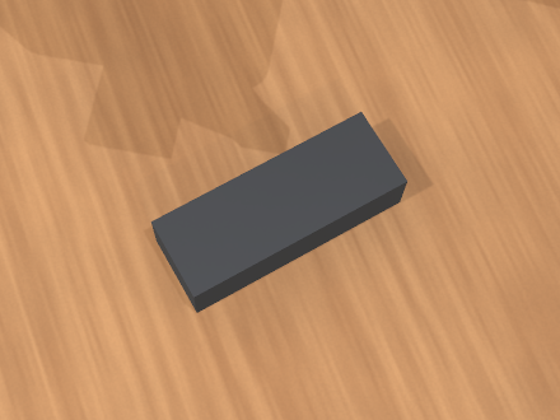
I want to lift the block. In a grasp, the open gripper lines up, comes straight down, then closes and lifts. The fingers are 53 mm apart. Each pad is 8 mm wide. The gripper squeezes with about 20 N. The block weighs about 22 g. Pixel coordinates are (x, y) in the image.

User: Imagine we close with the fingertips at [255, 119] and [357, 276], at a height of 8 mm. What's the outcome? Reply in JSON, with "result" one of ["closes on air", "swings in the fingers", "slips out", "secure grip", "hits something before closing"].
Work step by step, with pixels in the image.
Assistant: Way in: clear.
The fingers overlap it by 8 mm from their tips.
Width at the pads: 23 mm
Once gripped, the pads press on it head-on.
Weight: about 22 g
Center of mass: [279, 211], 8 mm horizontally from the middle of where it's gripped
The pads can hold that.
Answer: {"result": "secure grip"}
